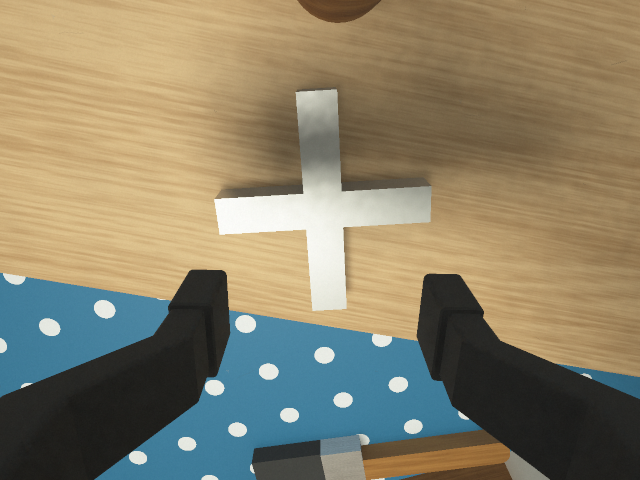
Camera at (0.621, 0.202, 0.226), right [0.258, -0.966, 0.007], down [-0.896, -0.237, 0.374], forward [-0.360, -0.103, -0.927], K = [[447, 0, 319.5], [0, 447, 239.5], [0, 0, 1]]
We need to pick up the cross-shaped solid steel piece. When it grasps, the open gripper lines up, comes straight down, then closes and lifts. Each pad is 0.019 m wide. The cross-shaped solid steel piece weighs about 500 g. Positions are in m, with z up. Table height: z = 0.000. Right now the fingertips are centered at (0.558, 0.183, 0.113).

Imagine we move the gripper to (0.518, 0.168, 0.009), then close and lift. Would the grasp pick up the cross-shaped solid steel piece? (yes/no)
yes

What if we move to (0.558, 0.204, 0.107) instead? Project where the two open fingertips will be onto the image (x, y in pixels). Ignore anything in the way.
(163, 277) and (349, 280)

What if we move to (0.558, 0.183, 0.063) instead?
(252, 238) and (392, 241)

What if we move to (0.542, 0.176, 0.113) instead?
(244, 354) and (425, 357)

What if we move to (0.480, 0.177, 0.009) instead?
(248, 329) and (345, 331)
